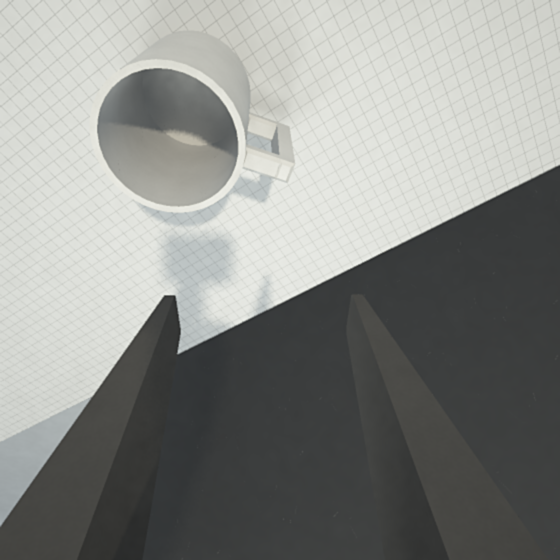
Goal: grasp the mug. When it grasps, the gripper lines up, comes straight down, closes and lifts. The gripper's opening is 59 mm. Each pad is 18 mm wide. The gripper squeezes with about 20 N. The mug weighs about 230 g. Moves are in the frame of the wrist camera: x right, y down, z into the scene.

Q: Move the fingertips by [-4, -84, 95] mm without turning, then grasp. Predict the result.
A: It's held firmly, and lifts cleanly.

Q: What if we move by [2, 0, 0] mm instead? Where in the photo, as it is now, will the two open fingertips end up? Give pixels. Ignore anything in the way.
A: [183, 313] and [353, 313]

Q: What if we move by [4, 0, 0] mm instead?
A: [190, 312] and [359, 312]
